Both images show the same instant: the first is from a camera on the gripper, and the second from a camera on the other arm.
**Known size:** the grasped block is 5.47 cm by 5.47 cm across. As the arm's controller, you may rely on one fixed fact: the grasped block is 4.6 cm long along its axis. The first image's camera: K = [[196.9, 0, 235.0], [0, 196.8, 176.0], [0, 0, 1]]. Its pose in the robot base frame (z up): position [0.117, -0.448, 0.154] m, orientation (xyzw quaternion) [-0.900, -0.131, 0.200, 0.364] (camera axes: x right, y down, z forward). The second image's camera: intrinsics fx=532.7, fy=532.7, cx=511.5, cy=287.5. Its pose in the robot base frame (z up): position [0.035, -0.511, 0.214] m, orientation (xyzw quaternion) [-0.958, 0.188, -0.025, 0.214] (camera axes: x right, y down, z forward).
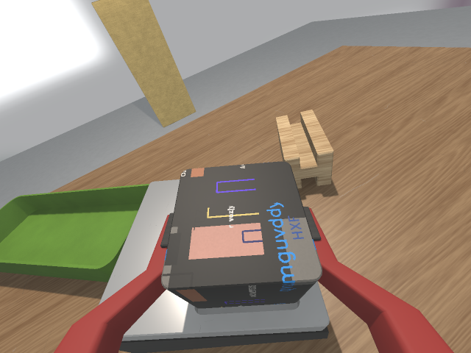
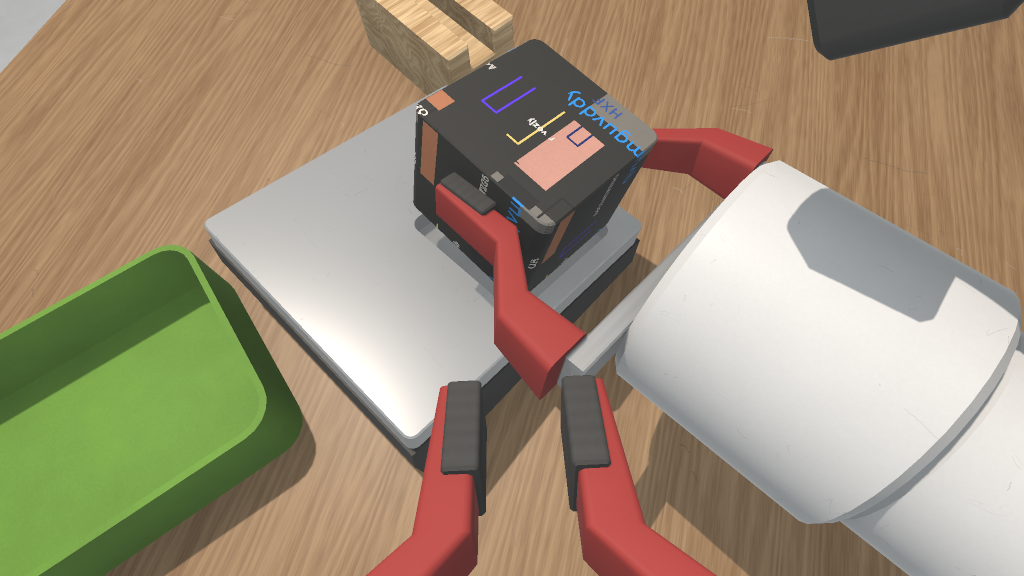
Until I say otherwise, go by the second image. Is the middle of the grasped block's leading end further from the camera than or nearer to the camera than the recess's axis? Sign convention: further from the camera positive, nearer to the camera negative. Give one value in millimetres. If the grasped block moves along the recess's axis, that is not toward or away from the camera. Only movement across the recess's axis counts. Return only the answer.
+0.3
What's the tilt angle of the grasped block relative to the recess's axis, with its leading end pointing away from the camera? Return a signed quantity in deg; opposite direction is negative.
+4
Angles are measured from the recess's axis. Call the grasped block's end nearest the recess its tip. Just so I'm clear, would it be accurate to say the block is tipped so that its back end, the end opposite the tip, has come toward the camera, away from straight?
Yes
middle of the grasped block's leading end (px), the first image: (242, 251)
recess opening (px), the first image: (243, 258)
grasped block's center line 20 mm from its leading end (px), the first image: (240, 237)
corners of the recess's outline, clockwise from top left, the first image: (203, 223), (280, 218), (301, 309), (193, 315)
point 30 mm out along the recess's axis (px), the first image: (240, 232)
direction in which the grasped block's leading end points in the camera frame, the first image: [0.08, 0.65, 0.76]
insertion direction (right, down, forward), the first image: [0.09, 0.73, 0.67]
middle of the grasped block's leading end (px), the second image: (513, 210)
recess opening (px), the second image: (512, 226)
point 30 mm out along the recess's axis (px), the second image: (520, 170)
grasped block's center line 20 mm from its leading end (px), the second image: (524, 176)
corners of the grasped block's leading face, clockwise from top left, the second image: (408, 201), (511, 132), (612, 219), (516, 304)
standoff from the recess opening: 8.7 mm
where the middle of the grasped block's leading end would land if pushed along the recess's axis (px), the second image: (511, 225)
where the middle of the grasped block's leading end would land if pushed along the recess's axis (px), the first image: (243, 257)
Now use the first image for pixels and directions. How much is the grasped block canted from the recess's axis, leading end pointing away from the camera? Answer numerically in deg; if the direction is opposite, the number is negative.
+7
